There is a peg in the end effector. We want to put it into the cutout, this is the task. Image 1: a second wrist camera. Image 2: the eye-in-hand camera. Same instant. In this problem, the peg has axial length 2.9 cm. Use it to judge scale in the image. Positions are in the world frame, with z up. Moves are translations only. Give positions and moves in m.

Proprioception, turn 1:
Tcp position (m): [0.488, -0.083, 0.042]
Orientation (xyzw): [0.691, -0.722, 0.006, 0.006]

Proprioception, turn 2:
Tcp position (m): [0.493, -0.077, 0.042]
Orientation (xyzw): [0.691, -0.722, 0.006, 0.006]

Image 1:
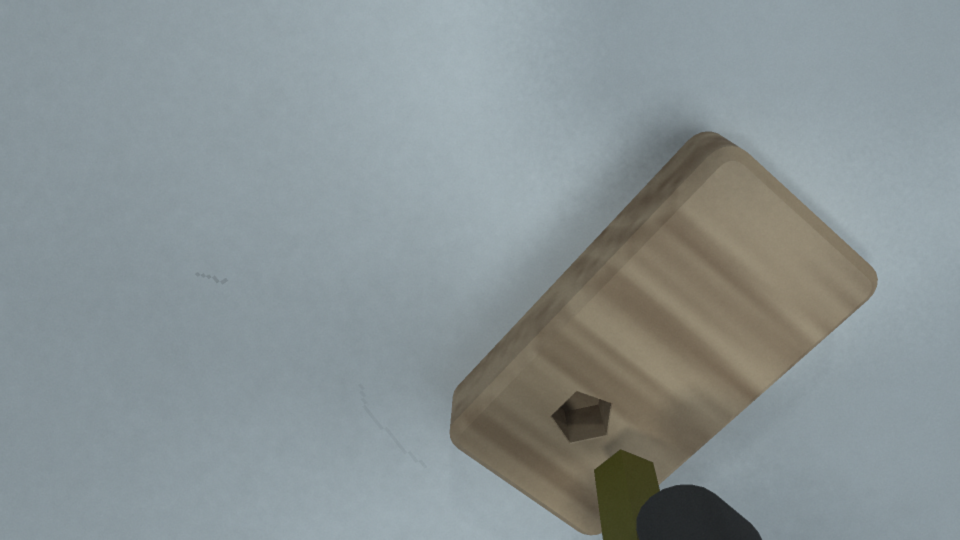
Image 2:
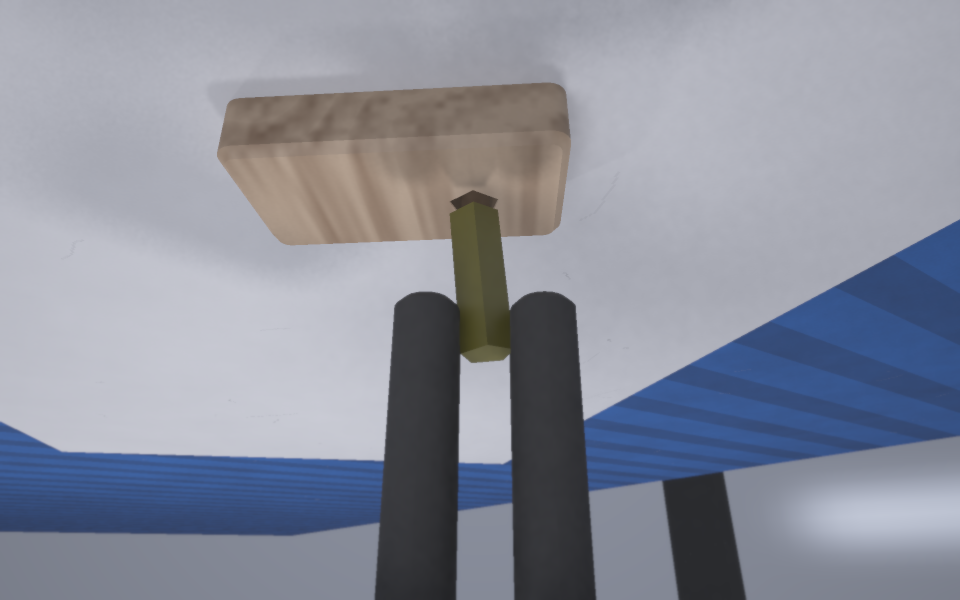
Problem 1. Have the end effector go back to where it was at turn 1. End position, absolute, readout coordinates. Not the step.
[0.488, -0.083, 0.042]
